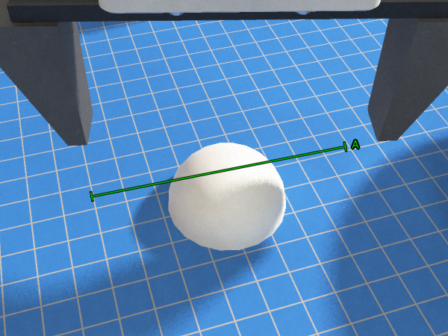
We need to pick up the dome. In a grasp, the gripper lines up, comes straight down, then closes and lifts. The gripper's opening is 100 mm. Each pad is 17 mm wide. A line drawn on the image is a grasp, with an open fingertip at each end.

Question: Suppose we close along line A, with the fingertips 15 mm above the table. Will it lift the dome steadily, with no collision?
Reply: No
